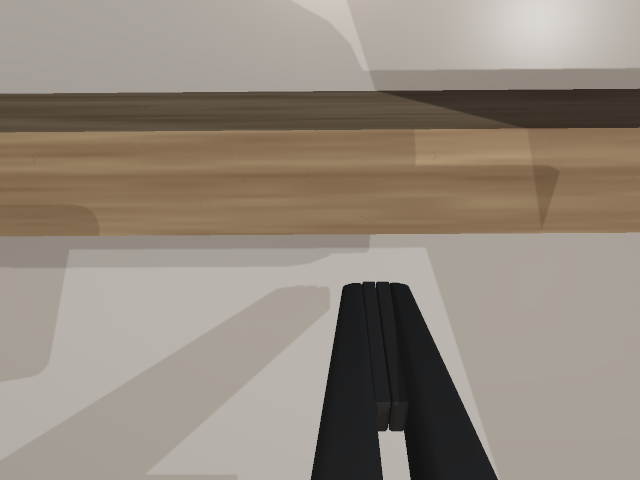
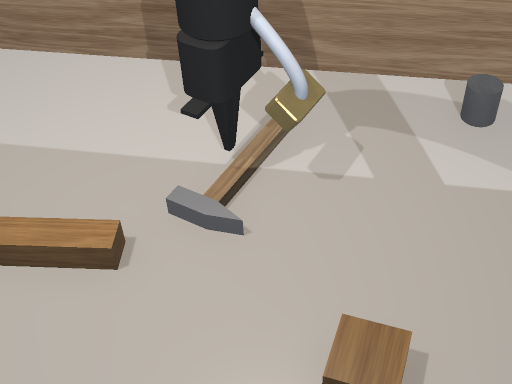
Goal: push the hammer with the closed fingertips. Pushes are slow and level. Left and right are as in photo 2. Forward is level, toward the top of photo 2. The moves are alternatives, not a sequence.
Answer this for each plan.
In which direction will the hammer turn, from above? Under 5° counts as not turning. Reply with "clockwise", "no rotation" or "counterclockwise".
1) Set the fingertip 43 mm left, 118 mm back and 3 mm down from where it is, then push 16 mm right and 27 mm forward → no rotation
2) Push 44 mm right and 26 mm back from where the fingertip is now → clockwise
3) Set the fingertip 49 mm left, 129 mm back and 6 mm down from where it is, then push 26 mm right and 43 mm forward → no rotation
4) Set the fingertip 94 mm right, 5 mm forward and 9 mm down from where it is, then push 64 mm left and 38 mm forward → counterclockwise
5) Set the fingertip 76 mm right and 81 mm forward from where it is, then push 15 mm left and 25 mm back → no rotation
